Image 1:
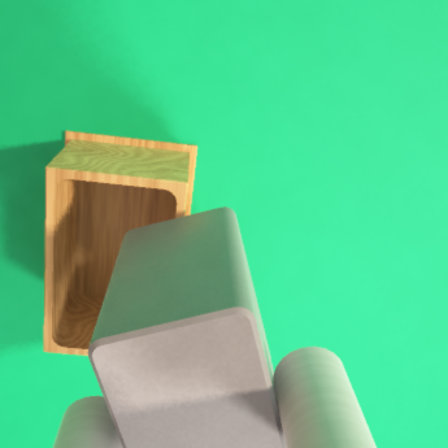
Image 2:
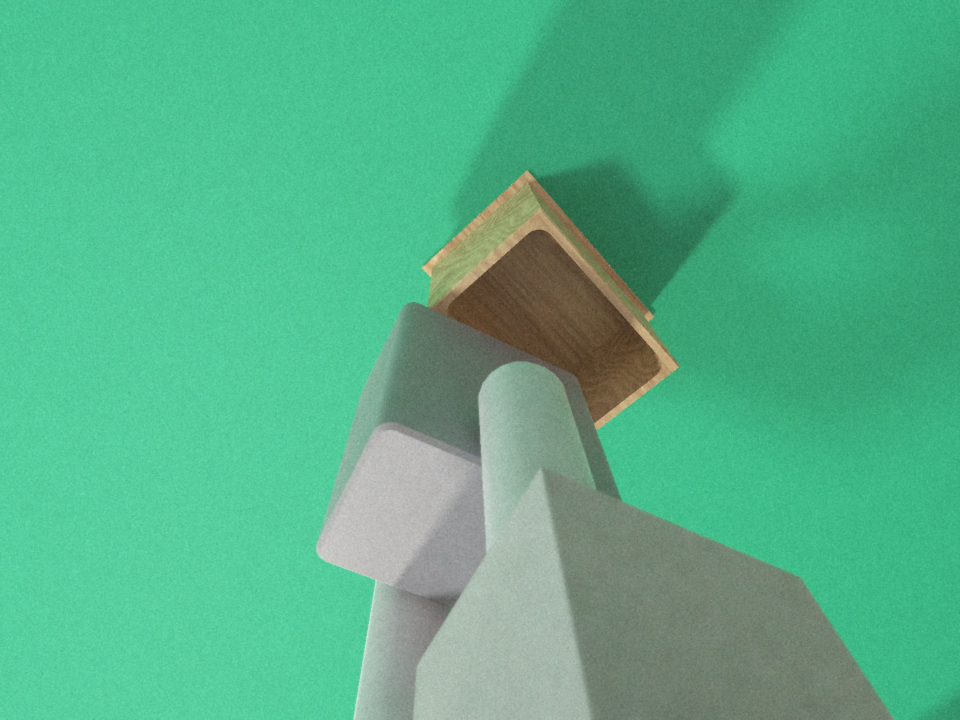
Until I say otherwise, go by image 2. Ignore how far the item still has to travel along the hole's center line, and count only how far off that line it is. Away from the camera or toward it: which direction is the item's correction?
Toward the camera.

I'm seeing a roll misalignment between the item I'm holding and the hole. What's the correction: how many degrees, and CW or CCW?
20.8° CW

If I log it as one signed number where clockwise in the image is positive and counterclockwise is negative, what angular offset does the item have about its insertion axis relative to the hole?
-20.8°

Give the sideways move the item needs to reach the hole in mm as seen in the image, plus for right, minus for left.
+22 mm

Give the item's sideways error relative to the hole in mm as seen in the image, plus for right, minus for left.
-22 mm
